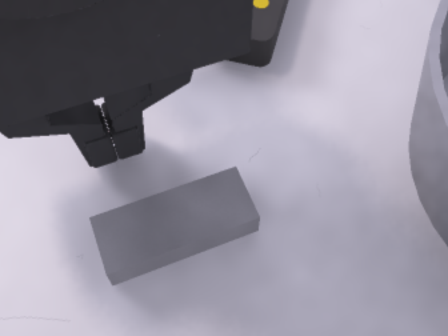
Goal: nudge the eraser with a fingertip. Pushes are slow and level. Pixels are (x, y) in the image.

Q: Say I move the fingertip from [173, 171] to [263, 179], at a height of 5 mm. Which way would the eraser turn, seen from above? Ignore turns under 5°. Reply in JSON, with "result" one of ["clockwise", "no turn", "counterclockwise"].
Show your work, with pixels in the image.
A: In the image, it goes mostly right.
The center of mass is at [176, 224].
The push's line passes above the center of mass.
Pushing right, above the center of mass, turns it clockwise.
Answer: {"result": "clockwise"}
